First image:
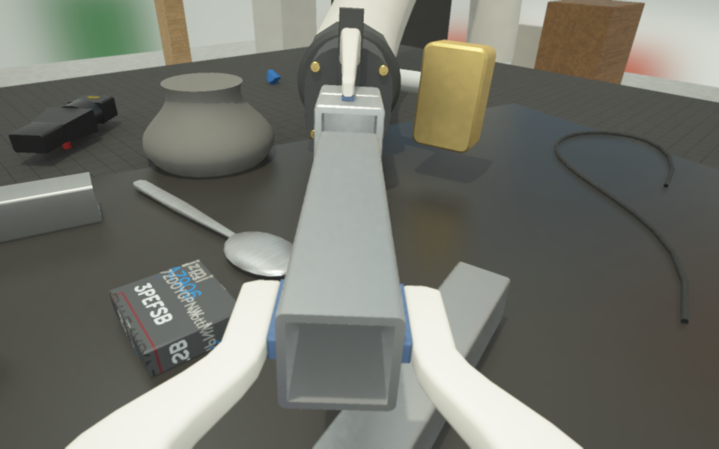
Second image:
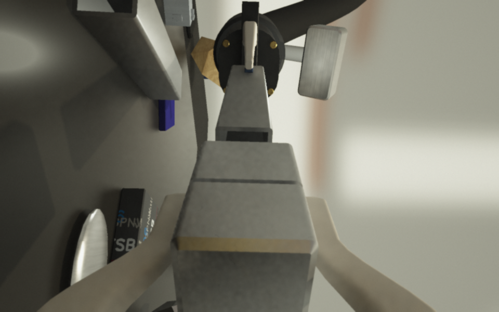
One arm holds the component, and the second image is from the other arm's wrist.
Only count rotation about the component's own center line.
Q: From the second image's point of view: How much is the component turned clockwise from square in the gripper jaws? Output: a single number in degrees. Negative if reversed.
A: 0
